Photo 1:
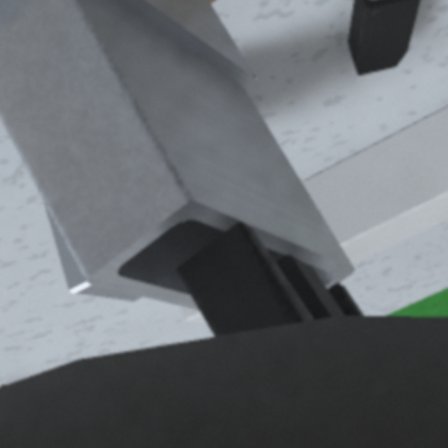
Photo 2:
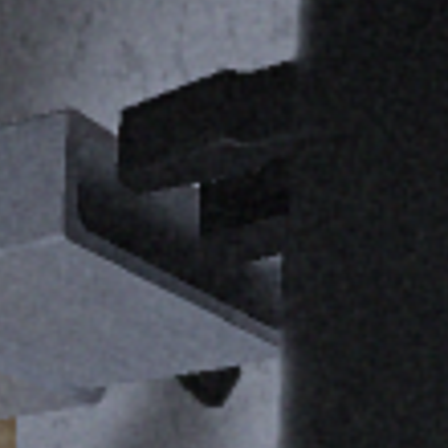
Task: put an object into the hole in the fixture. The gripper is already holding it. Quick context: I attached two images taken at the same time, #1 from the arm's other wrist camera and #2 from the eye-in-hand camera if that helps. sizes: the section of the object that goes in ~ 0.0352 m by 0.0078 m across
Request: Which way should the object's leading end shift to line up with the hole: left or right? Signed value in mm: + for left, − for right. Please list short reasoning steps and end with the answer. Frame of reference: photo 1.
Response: Leading end at [270, 279], hole at [240, 275]
Gap along the axis ≈ 2.5 mm
Pushed straight in, it lands at [259, 261]
Its miss has a component of 23.7 px right
Scale that way ≈ 9.49 px/mm
Offset = 23.7 / 9.49 = 2.5 mm
Answer: 2.5
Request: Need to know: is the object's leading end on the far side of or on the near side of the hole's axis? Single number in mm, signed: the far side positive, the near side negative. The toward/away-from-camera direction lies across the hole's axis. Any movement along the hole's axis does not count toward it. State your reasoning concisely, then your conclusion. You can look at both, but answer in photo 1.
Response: Photo 1: leading end at [270, 279], hole at [240, 275]
Photo 2: leading end at [216, 217], hole at [196, 245]
Let g be the gap along the axis, d the offset away from photo 1's camera, and s the offset to the right in photo 1
s ≈ 2.5 mm
In photo 1 it looks 2.0 mm out along the axis: 0.93 g + 0.37 d = 2.0
In photo 2 it looks -2.4 mm across the axis (down is positive): 0.69 d - 0.72 s = -2.4
Solving: g = 2.5 mm, d = -0.9 mm
Answer: -0.9
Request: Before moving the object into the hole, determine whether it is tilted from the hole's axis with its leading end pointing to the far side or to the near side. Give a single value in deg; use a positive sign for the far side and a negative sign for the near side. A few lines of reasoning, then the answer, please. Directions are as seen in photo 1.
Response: If it were straight, the object would be seen about 69° from end-on
It's seen about 68° from end-on
Its back end leans 69 - 68 = 1° to the near side, so its leading end points to the far side
Answer: 1
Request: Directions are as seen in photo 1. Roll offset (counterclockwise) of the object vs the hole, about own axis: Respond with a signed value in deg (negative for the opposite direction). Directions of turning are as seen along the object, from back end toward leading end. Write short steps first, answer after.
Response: Across its leading end, its midline runs from [241, 301] to [300, 258]
Matched to the hole, that would run from [243, 302] to [298, 257]
So it's rolled about 5° clockwise
Answer: -5
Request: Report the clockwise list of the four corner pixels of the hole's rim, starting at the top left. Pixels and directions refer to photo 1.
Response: [109, 273], [185, 216], [339, 276], [280, 318]
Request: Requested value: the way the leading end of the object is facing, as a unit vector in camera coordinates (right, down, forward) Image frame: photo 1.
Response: [-0.54, -0.80, 0.26]
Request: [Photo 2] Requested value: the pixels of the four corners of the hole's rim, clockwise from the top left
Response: [80, 131], [290, 261], [290, 338], [76, 225]
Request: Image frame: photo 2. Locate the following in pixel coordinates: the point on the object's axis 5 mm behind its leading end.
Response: [258, 206]
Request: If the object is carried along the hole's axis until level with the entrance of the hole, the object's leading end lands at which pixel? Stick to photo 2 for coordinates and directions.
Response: [196, 221]
